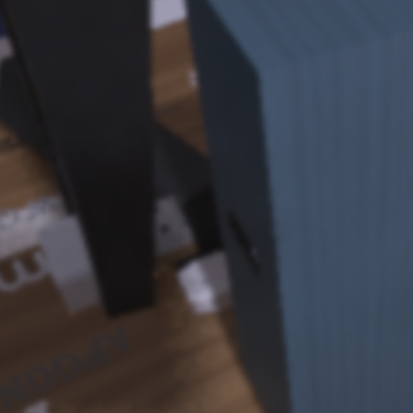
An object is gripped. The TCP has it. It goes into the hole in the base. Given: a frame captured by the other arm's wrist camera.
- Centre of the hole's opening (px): [243, 240]
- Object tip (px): [184, 220]
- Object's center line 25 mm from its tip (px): [59, 269]
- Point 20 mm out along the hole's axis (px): [139, 273]
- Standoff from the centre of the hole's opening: 8.1 mm
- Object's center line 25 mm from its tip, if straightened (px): [55, 260]
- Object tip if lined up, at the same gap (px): [201, 254]
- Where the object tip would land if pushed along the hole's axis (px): [224, 207]

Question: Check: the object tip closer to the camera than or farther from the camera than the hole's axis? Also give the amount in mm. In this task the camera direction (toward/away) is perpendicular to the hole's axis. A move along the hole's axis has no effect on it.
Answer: Can't tell exactly from this view: probably between 0.0 mm and 14.0 mm farther. I'd look again from closer, or from another side.

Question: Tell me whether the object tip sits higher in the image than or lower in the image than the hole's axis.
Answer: Higher

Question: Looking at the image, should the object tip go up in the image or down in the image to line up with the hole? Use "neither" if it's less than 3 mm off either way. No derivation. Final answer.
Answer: Down

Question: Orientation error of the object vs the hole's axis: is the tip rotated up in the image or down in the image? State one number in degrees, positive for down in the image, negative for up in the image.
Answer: -4

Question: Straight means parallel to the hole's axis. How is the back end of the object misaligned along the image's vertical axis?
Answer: Tilted down
